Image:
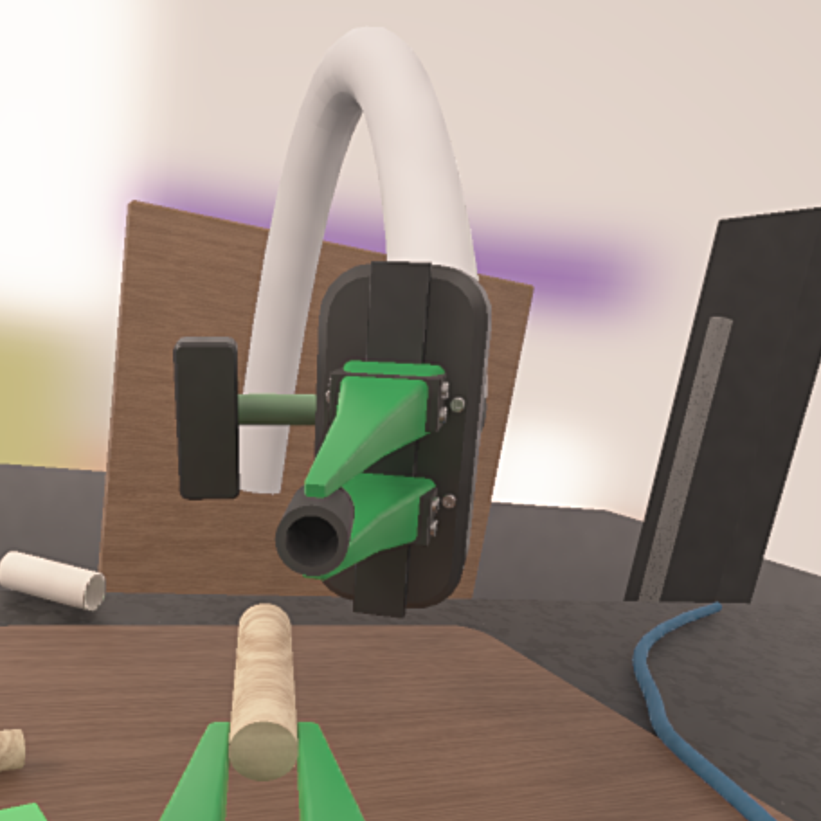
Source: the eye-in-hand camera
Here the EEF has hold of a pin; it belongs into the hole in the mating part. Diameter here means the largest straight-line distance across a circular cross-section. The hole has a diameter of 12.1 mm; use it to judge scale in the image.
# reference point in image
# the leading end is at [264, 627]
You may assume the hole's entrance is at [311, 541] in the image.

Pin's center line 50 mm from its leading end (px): [263, 749]
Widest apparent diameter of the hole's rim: 54 px
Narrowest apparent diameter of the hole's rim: 51 px
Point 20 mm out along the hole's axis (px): [301, 571]
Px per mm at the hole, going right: 4.5
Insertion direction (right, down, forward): [0.12, -0.32, 0.94]
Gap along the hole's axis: 3.9 mm
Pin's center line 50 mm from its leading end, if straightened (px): [217, 746]
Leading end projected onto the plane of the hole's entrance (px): [267, 620]
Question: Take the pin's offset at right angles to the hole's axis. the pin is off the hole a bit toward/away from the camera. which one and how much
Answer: away, 22.2 mm
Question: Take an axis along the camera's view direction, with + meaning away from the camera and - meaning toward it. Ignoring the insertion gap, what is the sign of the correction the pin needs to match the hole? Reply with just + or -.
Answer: -
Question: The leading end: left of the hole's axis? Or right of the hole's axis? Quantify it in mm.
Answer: Left, 3.0 mm
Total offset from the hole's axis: 22.4 mm
